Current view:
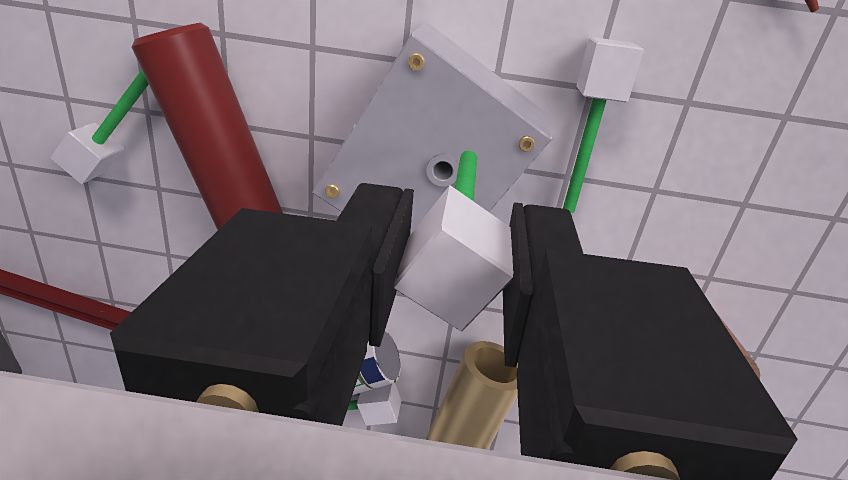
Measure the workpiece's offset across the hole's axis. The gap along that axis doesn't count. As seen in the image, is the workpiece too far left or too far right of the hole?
Too far right

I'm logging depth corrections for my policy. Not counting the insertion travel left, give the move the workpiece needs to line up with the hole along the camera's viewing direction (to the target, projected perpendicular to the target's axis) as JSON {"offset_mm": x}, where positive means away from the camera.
{"offset_mm": 12.3}
